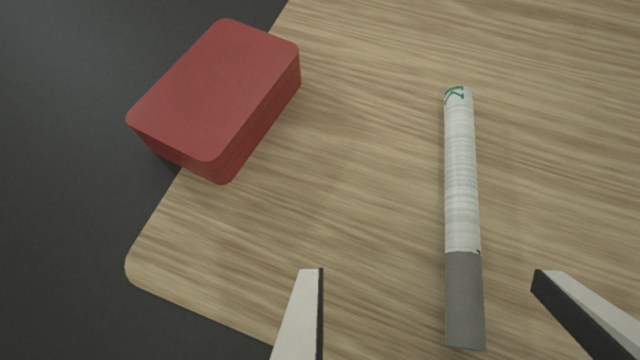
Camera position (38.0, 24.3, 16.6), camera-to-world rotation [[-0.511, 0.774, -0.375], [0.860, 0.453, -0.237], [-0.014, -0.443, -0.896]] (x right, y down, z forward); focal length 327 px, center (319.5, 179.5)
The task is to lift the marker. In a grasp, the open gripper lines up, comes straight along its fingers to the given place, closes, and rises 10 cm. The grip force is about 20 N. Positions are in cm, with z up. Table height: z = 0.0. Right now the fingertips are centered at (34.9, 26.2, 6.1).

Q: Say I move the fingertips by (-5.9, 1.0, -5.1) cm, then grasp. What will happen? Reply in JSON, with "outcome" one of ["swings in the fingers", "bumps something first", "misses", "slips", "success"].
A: {"outcome": "success"}

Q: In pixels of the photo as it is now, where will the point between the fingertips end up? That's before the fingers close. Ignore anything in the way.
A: (461, 202)

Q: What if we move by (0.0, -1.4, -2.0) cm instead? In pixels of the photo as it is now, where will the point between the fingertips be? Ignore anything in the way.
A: (376, 268)

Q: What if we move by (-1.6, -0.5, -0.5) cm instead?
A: (426, 232)

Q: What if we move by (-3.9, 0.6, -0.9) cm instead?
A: (474, 197)
